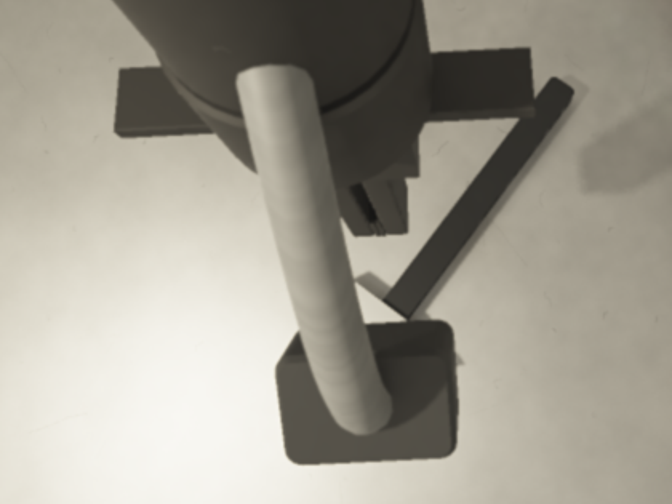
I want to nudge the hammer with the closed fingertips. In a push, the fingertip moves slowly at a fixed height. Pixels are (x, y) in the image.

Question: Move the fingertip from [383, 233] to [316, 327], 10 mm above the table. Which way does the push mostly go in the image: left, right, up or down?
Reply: down

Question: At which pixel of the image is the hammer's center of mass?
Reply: [394, 305]

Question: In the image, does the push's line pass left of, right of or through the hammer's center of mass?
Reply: Left of it

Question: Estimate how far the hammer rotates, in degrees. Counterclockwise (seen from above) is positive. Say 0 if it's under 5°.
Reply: 49
